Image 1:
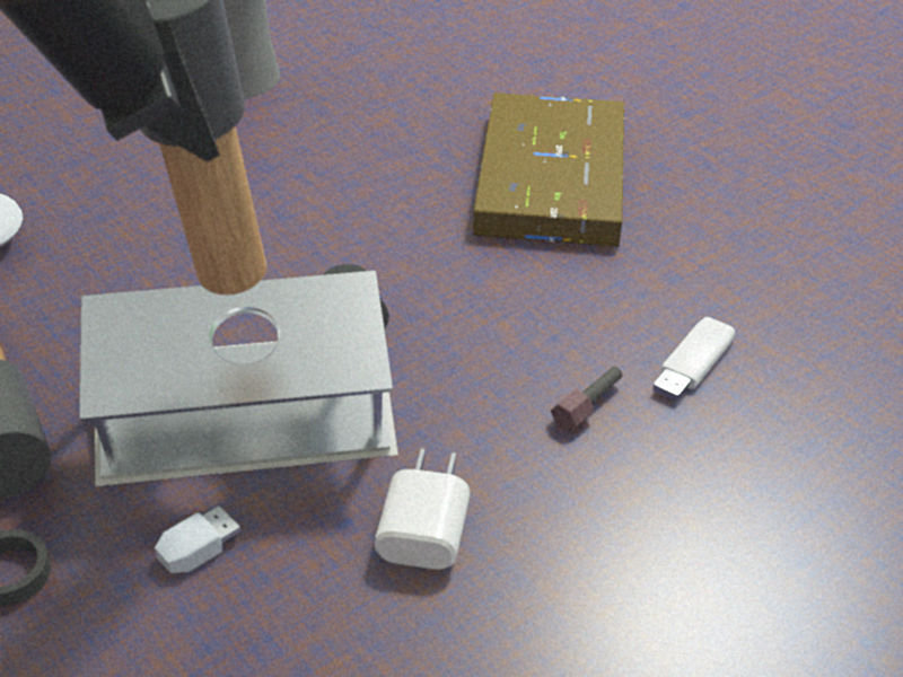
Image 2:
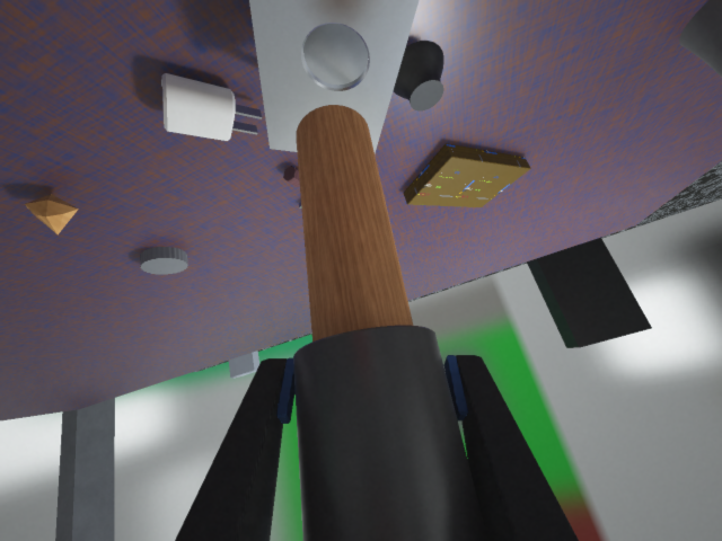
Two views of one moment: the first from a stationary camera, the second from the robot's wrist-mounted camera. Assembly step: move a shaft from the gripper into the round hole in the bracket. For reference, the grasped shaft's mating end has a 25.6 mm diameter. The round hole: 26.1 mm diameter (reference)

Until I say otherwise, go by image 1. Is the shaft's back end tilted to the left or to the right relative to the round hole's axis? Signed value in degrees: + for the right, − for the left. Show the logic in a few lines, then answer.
Leading end at (232, 269)
50 mm back along its center line: (205, 166)
If it were straight, that would be at (218, 178)
The difference has a component of 11.6 px to the left
At about 3.01 px/mm, that's 11.6 / 3.01 = 3.9 mm
Its back end leans asin(3.9 / 50) = 4° that way, so its leading end points to the right
Answer: -4
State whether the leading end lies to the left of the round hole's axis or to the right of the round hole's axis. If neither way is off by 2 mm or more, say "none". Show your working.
Leading end at (232, 269), round hole at (244, 335)
Gap along the axis ≈ 42.4 mm
Pushed straight in, it lands at (241, 335)
Its miss has a component of 3.4 px to the left
Scale that way ≈ 2.57 px/mm
Offset = 3.4 / 2.57 = 1.3 mm
Answer: none
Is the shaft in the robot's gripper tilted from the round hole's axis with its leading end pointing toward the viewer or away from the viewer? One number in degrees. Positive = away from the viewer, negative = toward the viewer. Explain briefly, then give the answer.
Leading end at (232, 269)
50 mm back along its center line: (205, 166)
If it were straight, that would be at (218, 178)
The difference has a component of 14.7 px away from the viewer
At about 2.22 px/mm, that's 14.7 / 2.22 = 6.6 mm
Its back end leans asin(6.6 / 50) = 8° that way, so its leading end points toward the viewer
Answer: -8
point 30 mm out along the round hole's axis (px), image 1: (238, 289)
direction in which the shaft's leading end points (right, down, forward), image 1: [0.05, 0.66, 0.75]
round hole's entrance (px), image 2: (335, 60)
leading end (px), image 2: (333, 138)
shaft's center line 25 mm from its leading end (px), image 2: (342, 194)
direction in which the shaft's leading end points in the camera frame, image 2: [-0.16, -0.89, 0.43]
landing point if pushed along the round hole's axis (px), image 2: (336, 57)
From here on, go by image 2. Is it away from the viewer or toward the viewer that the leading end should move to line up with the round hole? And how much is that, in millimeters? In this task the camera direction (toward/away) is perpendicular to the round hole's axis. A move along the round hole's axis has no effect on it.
1.3 mm away
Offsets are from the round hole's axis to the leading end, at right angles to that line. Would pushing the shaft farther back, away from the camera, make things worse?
No
